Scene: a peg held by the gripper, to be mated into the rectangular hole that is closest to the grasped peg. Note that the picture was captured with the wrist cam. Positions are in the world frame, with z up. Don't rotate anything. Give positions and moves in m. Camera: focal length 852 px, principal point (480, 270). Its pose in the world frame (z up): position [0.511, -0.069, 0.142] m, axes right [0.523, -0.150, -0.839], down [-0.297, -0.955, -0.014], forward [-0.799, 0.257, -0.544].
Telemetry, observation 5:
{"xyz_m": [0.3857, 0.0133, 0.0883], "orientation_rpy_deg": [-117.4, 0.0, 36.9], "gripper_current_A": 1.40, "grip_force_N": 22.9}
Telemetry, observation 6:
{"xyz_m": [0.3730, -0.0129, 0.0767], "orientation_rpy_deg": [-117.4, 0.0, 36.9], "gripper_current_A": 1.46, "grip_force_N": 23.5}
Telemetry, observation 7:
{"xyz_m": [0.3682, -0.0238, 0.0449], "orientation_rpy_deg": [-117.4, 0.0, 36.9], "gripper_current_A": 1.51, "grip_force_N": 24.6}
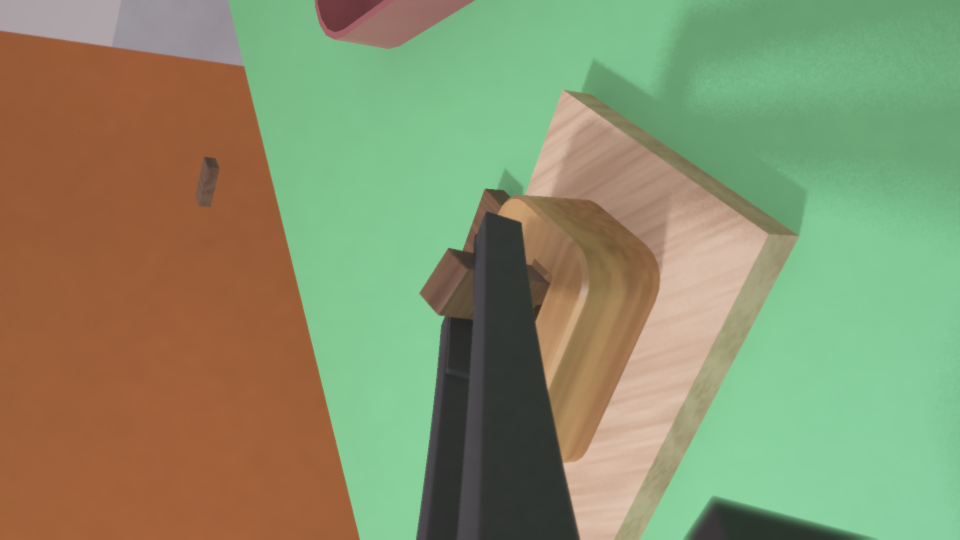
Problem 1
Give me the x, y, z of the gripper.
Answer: [0.3682, -0.0238, 0.0449]
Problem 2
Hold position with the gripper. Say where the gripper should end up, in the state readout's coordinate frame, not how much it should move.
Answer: [0.3682, -0.0238, 0.0449]
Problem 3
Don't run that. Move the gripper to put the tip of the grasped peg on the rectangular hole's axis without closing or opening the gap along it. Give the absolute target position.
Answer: [0.3681, -0.0229, 0.0449]
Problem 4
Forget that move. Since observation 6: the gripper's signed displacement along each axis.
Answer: [-0.0048, -0.0109, -0.0318]
